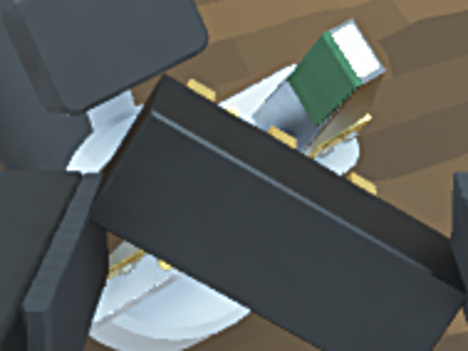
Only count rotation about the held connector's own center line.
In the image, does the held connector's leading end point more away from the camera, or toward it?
away

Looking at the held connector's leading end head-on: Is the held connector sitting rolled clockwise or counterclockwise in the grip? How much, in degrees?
counterclockwise, 31°

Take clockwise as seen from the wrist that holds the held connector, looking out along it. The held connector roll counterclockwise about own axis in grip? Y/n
no

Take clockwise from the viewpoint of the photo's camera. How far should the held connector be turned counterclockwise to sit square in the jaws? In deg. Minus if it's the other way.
31

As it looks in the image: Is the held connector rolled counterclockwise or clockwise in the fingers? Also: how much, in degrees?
clockwise, 31°
